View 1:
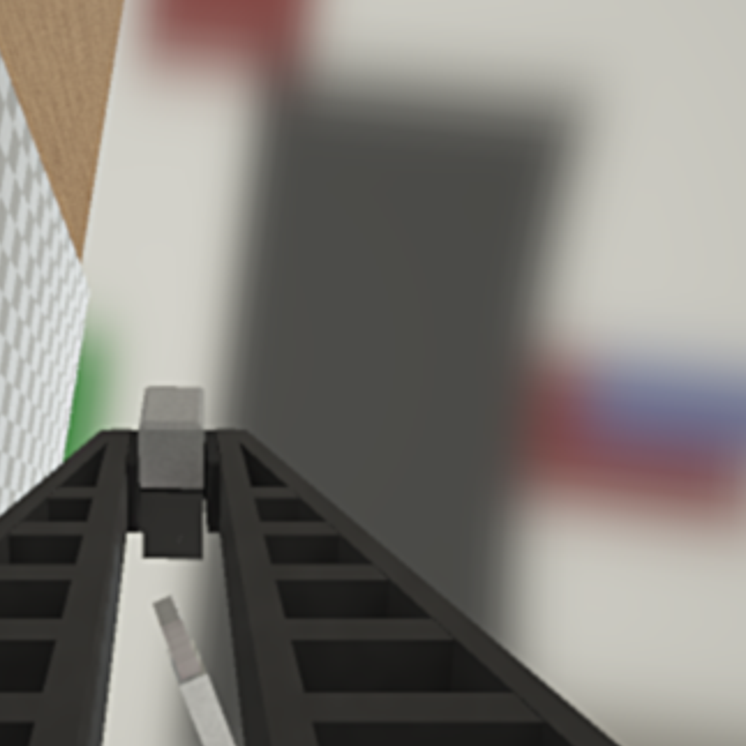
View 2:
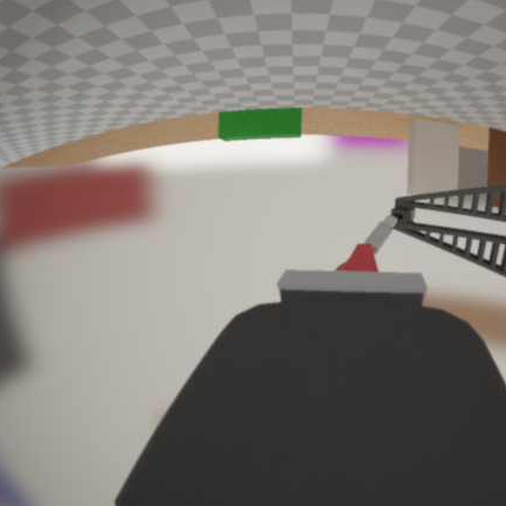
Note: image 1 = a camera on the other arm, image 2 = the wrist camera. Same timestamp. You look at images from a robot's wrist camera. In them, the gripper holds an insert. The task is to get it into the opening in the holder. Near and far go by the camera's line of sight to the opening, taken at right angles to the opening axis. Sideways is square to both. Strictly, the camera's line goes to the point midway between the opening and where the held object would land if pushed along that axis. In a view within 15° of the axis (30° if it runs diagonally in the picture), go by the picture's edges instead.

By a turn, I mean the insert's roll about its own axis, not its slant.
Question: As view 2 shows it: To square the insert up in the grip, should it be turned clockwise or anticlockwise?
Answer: anticlockwise

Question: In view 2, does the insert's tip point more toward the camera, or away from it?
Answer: away

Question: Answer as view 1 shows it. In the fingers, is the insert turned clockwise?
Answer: no
